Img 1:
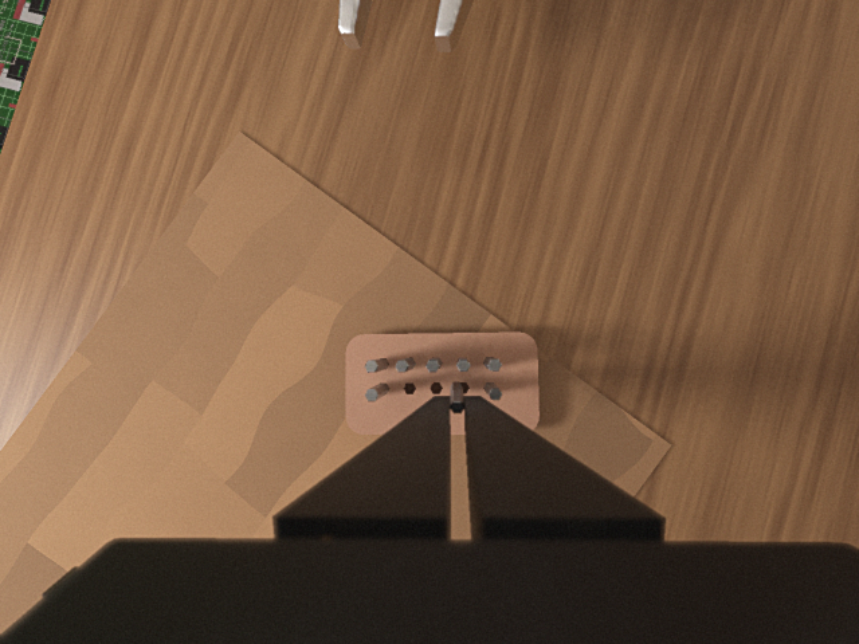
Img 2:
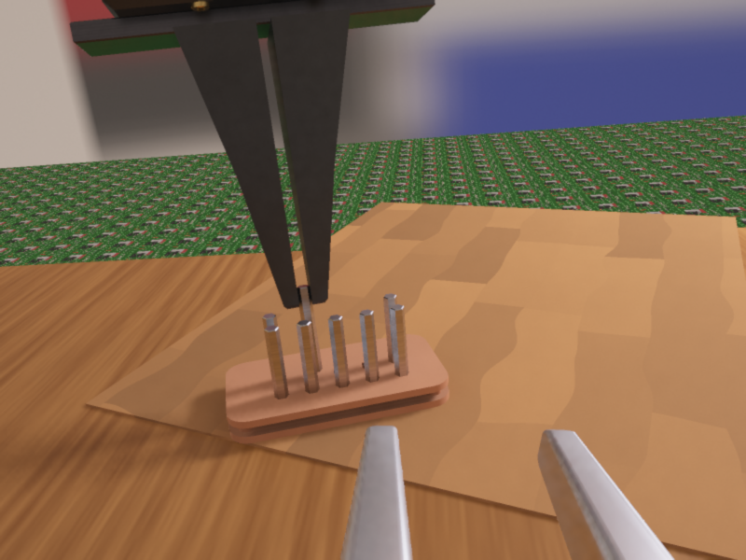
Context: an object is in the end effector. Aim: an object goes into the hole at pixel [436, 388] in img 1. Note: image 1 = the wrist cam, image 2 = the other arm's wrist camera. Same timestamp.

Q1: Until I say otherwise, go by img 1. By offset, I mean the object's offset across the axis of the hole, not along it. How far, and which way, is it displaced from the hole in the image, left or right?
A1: 7.6 mm right
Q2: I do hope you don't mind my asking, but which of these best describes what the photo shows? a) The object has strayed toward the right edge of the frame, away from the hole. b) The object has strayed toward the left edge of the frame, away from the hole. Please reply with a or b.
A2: a
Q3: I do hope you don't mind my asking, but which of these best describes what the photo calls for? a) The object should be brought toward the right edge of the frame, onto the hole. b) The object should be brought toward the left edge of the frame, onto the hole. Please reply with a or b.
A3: b
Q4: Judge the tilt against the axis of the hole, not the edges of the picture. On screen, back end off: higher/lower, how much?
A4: Lower, 8°
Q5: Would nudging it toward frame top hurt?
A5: Yes
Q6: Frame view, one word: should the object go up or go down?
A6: down
